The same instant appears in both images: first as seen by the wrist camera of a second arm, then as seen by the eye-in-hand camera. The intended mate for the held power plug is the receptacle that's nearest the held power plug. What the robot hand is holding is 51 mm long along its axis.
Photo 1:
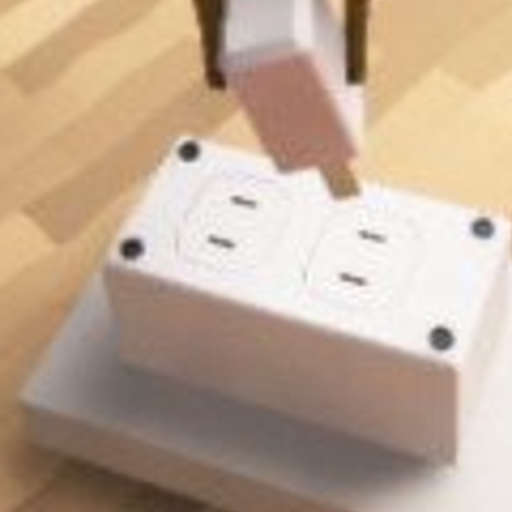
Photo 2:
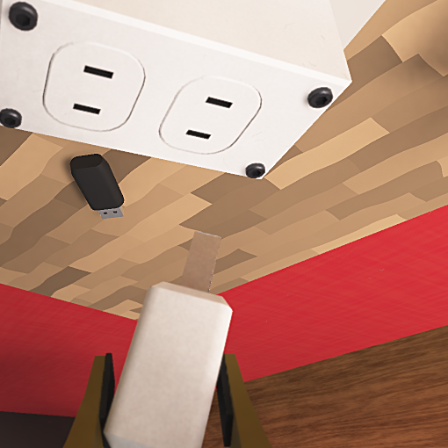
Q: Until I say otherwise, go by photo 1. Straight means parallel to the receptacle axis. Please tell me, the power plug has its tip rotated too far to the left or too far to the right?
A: Too far to the right.

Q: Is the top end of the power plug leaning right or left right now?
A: Left

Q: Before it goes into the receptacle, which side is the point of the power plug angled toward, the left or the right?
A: It's angled toward the right.

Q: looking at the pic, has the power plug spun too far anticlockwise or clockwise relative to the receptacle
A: anticlockwise

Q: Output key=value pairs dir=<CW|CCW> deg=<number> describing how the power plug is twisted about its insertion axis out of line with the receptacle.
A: dir=CCW deg=21

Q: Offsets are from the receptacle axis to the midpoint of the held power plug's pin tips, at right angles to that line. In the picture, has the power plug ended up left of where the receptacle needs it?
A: Yes

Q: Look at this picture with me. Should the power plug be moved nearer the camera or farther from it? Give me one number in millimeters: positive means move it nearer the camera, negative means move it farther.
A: -6.8 mm

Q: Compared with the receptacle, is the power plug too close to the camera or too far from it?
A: Too close

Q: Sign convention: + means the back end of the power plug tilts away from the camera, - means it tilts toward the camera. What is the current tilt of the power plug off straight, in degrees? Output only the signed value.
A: -2

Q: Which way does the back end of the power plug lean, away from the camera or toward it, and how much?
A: Toward the camera, 2 degrees.

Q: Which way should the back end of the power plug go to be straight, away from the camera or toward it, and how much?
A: Away from the camera, 2 degrees.
